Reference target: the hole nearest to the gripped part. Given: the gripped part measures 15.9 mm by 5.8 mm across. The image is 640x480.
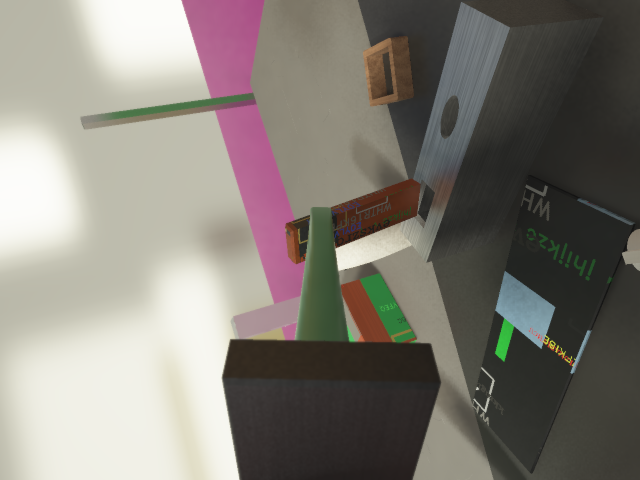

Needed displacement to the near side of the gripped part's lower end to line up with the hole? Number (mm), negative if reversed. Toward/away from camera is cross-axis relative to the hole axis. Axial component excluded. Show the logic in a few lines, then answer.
Leading end at [415, 196], hole at [422, 204]
Gap along the axis ≈ 3.5 mm
Pushed straight in, it lands at [422, 195]
Its miss has a component of 2.2 px to the near side
Scale that way ≈ 1.31 px/mm
Offset = 2.2 / 1.31 = 1.7 mm
=> -1.7
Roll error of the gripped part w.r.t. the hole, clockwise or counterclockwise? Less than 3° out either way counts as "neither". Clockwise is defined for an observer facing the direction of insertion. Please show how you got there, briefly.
Across its leading end, its midline runs from [414, 210] to [417, 182]
Matched to the hole, that would run from [412, 209] to [419, 183]
So it's rolled about 10° counterclockwise
=> Counterclockwise
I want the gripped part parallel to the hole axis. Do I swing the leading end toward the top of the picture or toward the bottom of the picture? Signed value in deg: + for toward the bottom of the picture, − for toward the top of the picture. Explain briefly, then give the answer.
Leading end at [415, 196]
50 mm back along its center line: [315, 234]
If it were straight, that would be at [308, 223]
The difference has a component of 13.1 px toward the bottom of the picture
At about 2.56 px/mm, that's 13.1 / 2.56 = 5.1 mm
Its tail end leans asin(5.1 / 50) = 6° that way, so its leading end points toward the top of the picture
=> 6
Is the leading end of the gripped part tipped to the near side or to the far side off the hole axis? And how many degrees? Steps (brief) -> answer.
Leading end at [415, 196]
50 mm back along its center line: [315, 234]
If it were straight, that would be at [308, 223]
The difference has a component of 2.9 px to the near side
At about 0.82 px/mm, that's 2.9 / 0.82 = 3.5 mm
Its tail end leans asin(3.5 / 50) = 4° that way, so its leading end points to the far side
=> Far side, 4°
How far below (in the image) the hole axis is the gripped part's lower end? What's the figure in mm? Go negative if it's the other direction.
-3.9
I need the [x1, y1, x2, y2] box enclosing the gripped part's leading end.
[411, 180, 420, 212]
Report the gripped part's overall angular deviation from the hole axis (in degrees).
7°
